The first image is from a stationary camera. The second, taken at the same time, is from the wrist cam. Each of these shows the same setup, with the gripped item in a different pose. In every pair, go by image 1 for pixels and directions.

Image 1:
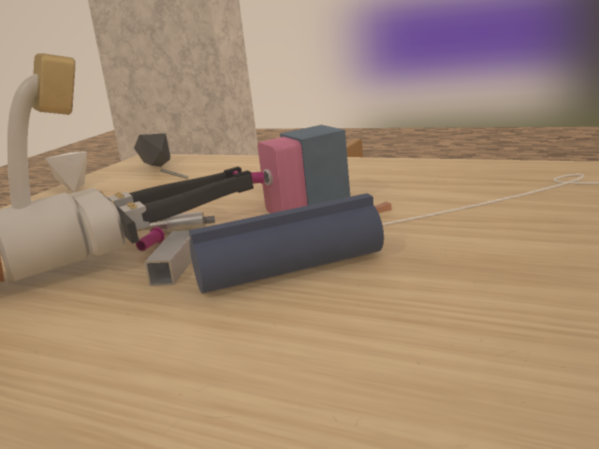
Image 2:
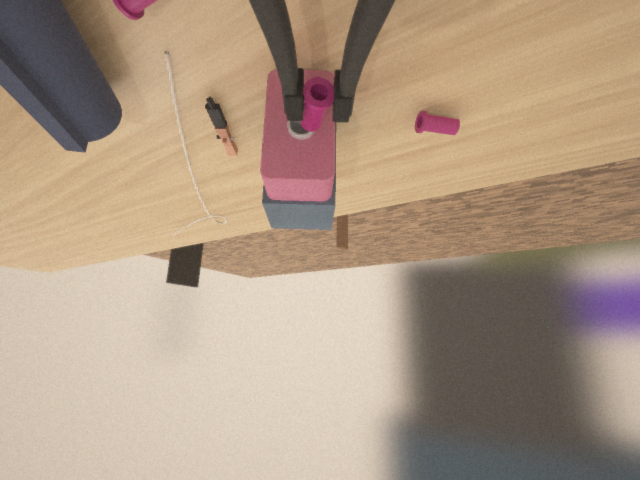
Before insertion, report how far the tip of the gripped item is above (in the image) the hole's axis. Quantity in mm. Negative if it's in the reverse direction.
1.1
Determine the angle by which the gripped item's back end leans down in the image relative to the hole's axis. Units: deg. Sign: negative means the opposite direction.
-9

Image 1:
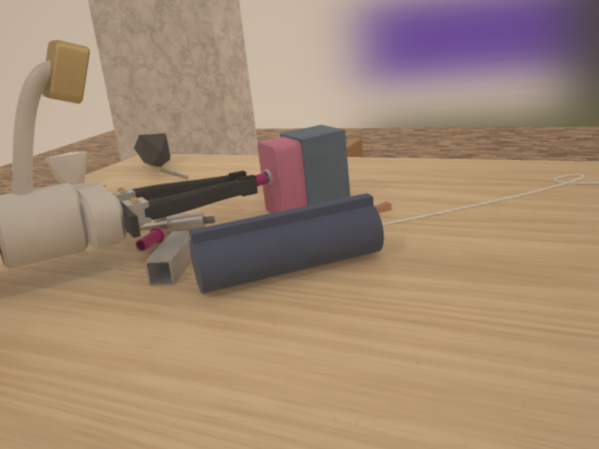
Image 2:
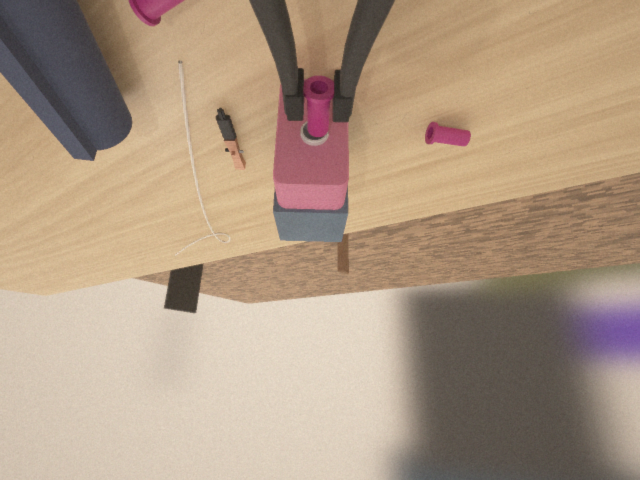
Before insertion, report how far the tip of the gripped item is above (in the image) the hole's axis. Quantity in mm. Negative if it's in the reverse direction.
-0.3
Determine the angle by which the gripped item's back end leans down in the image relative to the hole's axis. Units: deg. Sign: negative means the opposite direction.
2

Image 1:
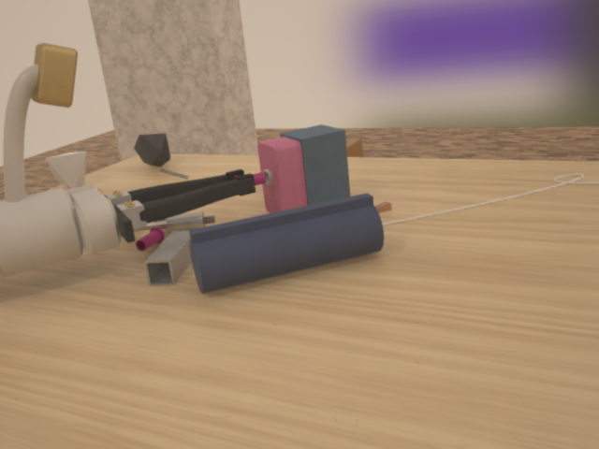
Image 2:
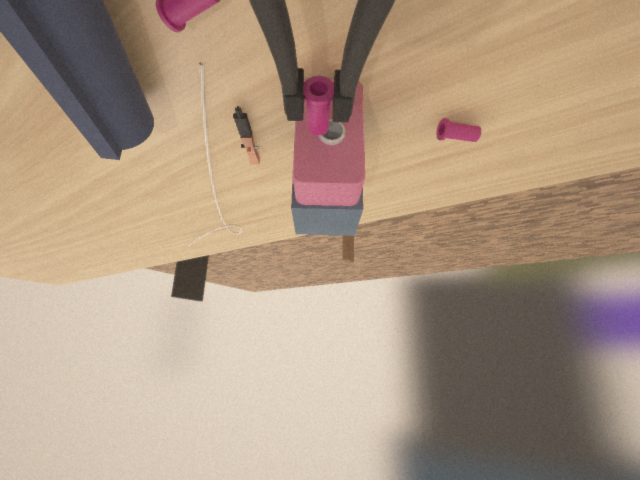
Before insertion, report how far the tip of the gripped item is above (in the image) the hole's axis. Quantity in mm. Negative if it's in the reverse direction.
0.6
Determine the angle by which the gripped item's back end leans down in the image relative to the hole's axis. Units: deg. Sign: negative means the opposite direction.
0

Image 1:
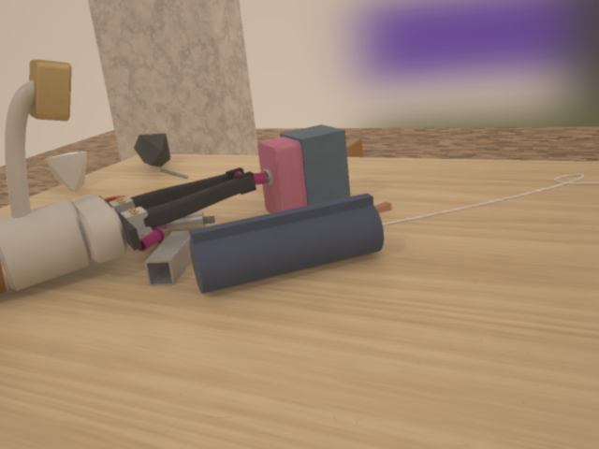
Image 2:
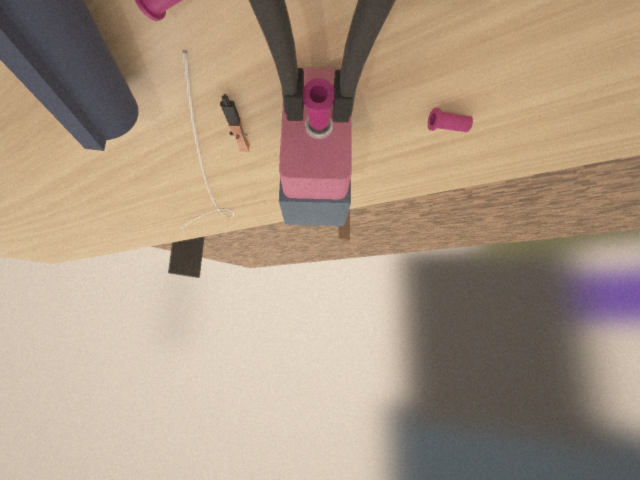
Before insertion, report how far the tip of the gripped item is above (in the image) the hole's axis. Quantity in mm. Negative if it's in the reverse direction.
0.0
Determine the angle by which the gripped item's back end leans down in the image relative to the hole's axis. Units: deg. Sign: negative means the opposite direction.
-10

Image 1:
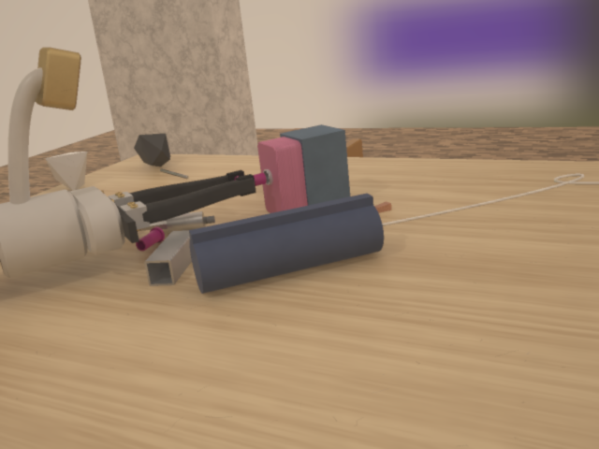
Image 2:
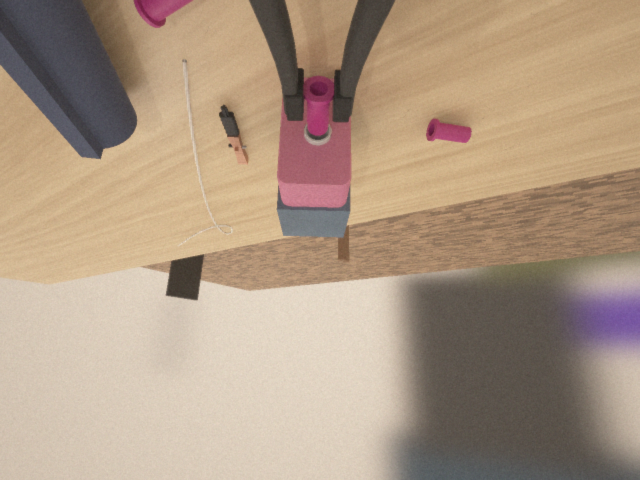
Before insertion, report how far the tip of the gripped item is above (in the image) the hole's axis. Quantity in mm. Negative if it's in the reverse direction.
0.0
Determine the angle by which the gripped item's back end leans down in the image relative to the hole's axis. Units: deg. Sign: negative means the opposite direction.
0
